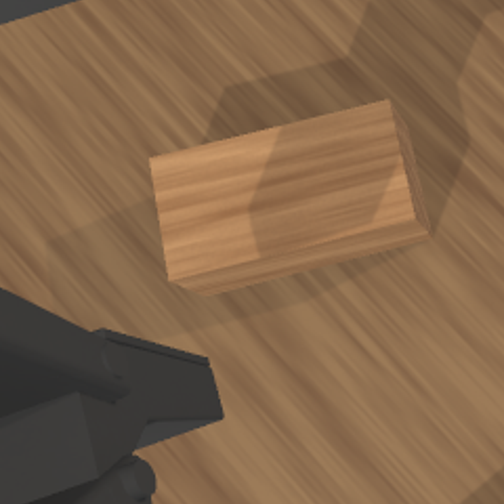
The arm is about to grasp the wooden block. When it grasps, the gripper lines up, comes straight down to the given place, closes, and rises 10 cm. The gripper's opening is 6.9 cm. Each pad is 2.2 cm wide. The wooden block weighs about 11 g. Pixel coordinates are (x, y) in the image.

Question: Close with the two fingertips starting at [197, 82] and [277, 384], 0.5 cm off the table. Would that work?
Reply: Yes.
